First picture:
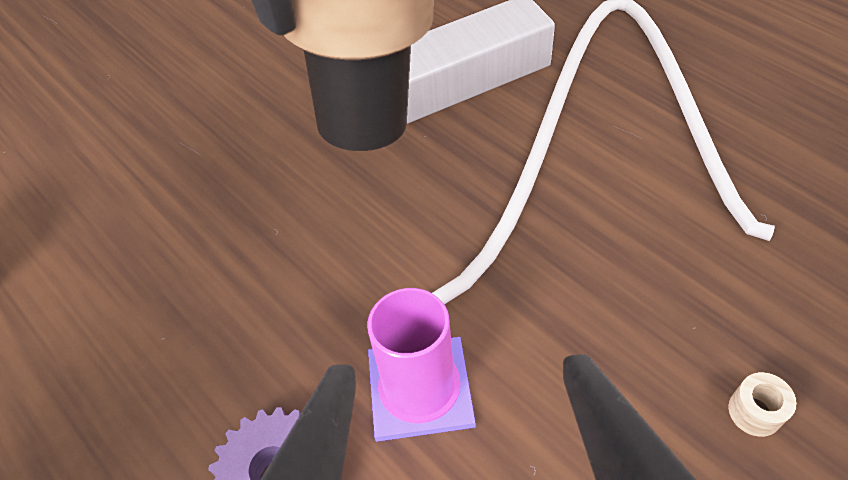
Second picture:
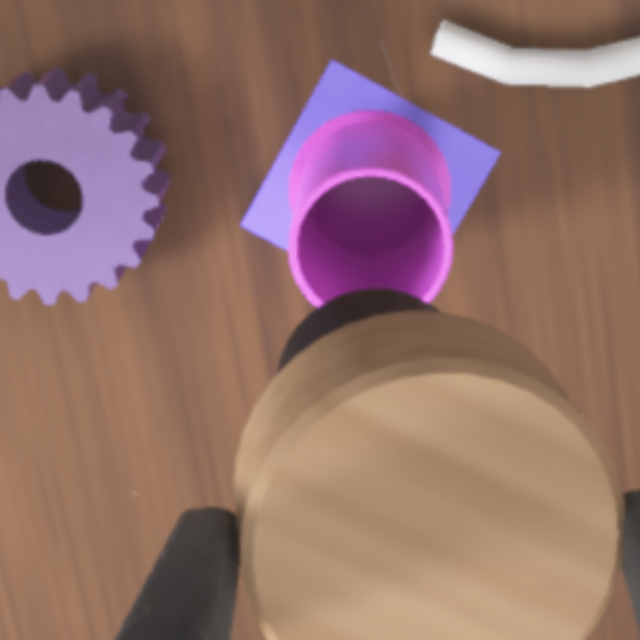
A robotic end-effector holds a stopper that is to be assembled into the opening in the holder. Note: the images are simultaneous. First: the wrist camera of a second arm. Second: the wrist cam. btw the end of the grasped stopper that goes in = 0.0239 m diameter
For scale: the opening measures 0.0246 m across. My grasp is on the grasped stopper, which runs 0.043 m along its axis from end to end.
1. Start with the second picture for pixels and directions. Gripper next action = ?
Tilt the stopper's back end 7° left, pivoting on its tip. Shift the stopper 6.1 mm down in the image. Then guide it straight in.
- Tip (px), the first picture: (362,122)
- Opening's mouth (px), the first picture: (408,321)
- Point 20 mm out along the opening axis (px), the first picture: (401,285)
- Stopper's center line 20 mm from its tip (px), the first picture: (357,50)
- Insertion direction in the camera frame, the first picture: [0.08, 0.63, 0.77]
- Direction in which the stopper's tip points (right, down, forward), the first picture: [-0.02, 0.69, 0.72]
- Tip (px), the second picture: (373,381)
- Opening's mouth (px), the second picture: (370,248)
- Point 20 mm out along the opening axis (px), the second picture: (371,281)
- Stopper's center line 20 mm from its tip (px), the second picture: (398,447)
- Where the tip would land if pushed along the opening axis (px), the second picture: (370,212)
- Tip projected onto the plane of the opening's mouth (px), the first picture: (397,308)
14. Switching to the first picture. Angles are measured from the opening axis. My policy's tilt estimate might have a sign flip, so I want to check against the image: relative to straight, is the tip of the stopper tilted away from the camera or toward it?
The tip is tilted toward the camera.
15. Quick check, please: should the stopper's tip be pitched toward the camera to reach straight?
No
